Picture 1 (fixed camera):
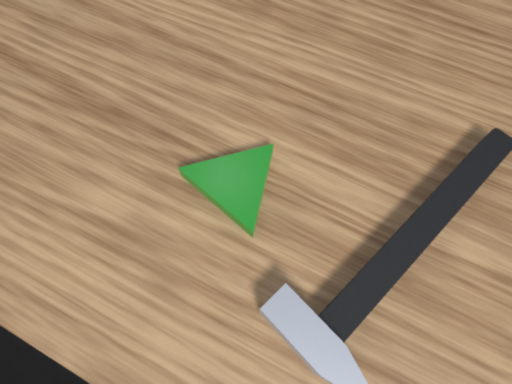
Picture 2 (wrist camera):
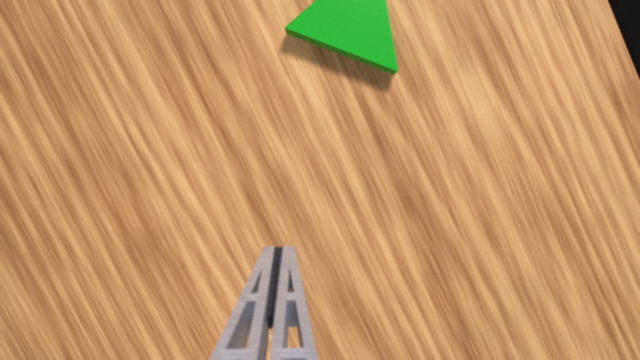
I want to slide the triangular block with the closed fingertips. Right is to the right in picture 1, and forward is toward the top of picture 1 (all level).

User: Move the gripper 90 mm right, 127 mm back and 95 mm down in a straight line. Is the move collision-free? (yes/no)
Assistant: yes
